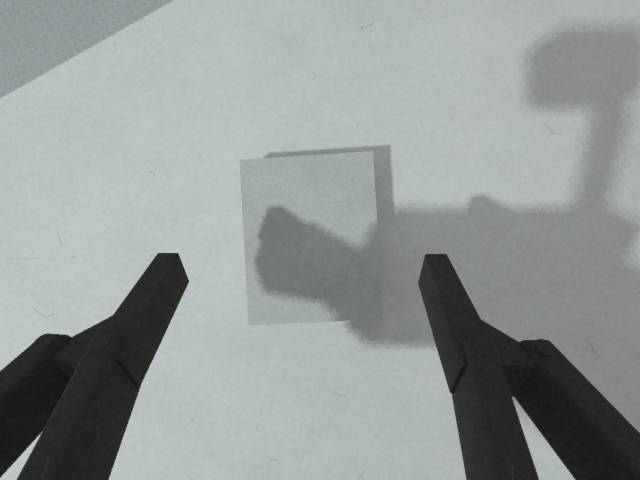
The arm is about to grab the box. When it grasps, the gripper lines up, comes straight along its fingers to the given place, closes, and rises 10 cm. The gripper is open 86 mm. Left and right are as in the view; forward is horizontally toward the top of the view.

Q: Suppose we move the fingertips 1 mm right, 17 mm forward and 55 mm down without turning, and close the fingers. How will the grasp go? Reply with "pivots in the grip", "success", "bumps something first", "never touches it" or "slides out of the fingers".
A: success

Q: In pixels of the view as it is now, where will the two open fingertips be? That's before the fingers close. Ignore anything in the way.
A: (231, 229) and (393, 230)

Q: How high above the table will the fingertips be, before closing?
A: 12 mm
